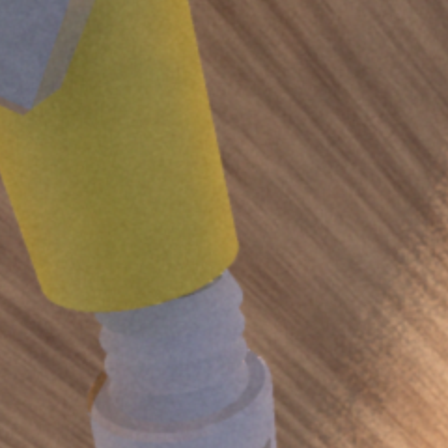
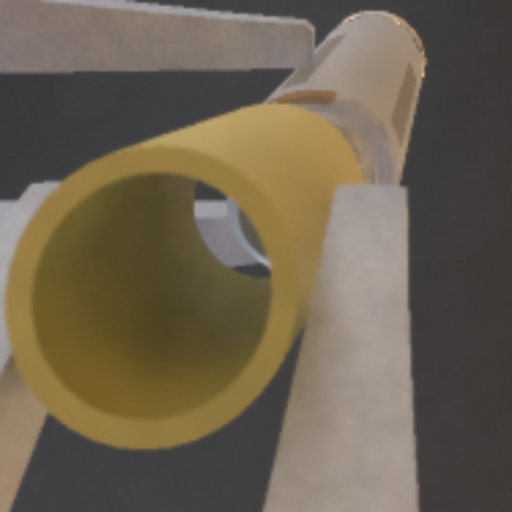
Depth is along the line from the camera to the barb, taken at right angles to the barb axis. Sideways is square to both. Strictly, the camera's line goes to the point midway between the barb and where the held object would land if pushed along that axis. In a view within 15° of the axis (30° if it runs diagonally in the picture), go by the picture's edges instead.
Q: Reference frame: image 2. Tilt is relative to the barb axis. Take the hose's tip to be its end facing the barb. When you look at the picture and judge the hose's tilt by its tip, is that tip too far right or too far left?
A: The tip is too far right.

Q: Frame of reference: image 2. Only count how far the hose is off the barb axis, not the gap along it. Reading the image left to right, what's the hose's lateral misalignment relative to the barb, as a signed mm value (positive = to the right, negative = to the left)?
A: -2.4 mm

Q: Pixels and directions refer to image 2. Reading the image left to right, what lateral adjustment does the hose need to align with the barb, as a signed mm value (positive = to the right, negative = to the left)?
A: +2.4 mm

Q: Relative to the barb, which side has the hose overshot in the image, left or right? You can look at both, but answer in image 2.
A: Left

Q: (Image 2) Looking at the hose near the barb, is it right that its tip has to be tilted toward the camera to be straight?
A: Yes
